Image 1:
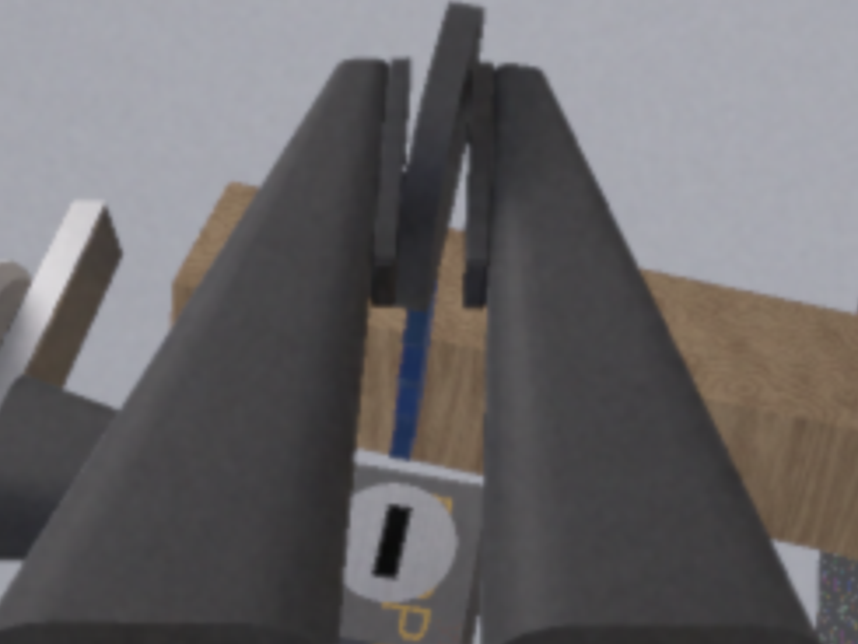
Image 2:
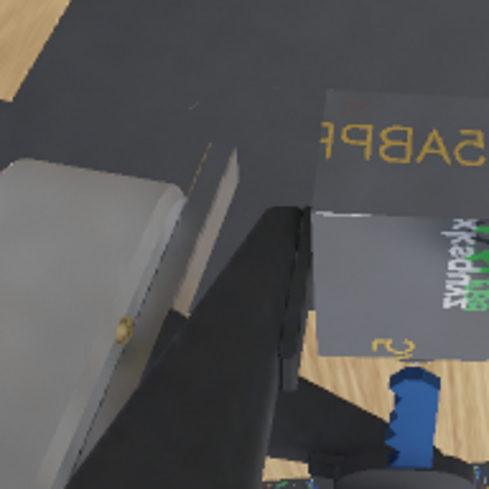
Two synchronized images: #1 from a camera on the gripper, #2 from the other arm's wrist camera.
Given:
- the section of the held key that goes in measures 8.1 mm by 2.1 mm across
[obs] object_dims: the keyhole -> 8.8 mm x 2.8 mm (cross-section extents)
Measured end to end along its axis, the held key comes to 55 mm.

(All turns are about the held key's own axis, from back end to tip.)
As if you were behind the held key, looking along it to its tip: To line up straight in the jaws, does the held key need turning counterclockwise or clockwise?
Counterclockwise

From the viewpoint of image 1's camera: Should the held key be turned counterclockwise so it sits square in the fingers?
Yes

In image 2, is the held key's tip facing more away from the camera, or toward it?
Toward
